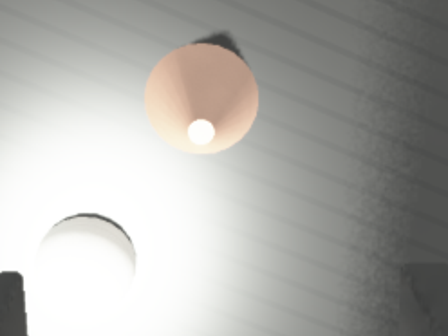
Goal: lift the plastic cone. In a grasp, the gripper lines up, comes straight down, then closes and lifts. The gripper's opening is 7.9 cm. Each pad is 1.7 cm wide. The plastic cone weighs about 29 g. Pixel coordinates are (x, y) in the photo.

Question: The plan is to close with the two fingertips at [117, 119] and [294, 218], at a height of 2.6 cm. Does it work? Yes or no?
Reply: No
